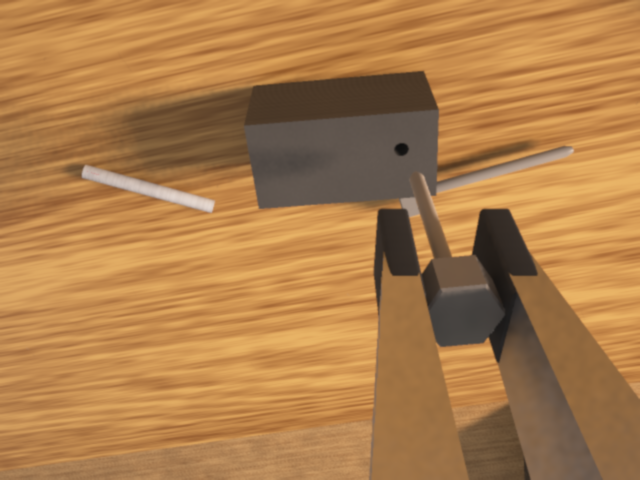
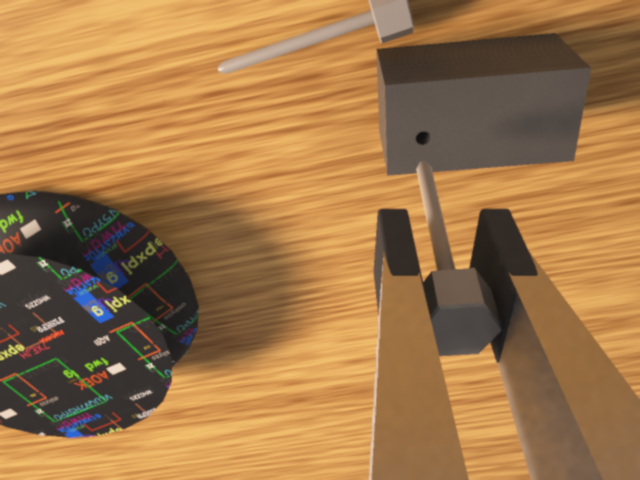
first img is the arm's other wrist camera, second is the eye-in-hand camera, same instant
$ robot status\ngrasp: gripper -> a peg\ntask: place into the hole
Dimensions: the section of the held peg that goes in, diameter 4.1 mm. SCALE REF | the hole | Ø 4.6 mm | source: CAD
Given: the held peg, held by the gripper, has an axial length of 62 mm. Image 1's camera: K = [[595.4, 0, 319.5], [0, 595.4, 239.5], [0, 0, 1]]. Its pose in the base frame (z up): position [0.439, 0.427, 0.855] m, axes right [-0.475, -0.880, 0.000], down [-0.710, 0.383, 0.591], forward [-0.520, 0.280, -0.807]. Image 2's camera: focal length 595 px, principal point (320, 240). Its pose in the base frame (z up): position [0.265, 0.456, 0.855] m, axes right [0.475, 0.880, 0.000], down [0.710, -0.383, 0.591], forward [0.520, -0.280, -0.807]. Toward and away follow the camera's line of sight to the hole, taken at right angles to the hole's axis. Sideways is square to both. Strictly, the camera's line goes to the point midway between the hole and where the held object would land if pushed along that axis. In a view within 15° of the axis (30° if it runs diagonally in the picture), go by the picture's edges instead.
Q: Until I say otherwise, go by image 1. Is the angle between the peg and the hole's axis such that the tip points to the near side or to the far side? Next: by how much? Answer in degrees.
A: 3° to the far side

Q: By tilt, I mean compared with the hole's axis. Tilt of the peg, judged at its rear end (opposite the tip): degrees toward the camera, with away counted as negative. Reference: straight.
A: 3°

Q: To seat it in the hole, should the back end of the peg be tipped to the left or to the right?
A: left
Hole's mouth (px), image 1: (401, 149)
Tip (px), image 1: (415, 175)
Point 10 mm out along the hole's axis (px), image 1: (405, 165)
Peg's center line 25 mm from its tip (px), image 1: (430, 220)
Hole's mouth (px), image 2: (423, 138)
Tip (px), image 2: (423, 164)
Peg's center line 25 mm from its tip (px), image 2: (434, 218)
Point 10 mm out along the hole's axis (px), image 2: (427, 153)
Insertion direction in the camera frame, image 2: [0.00, -0.59, 0.81]
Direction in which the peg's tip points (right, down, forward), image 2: [0.02, -0.64, 0.77]
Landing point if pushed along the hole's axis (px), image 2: (415, 138)
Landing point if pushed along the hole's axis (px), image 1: (408, 149)
